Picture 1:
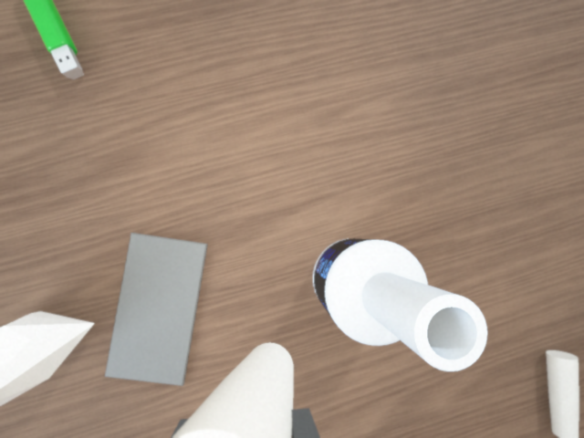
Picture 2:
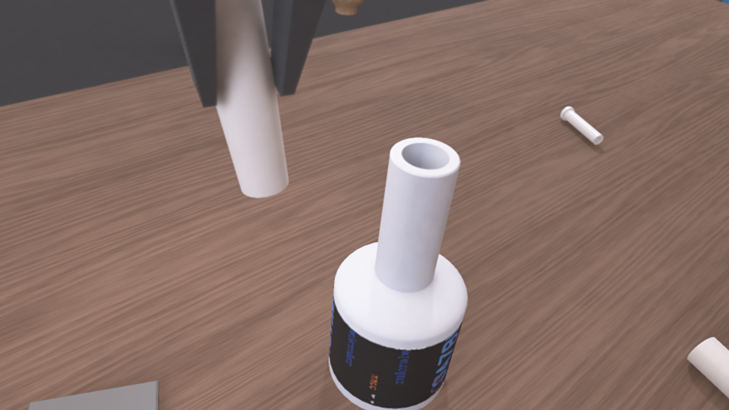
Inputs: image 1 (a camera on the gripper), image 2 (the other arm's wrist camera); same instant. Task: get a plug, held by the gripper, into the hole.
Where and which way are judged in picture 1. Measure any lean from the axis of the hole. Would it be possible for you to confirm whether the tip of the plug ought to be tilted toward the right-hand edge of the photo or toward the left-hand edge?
It ought to be tilted toward the left-hand edge.
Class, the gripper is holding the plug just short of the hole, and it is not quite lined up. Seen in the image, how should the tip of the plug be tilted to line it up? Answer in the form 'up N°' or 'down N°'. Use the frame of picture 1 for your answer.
up 8°
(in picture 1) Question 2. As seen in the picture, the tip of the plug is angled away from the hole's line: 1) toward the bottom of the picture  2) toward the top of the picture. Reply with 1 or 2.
1
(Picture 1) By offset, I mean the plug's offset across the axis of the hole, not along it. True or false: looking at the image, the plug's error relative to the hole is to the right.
False
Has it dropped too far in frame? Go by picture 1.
Yes
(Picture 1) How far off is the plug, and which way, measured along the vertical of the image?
5.0 mm toward the bottom
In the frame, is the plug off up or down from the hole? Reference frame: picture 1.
down
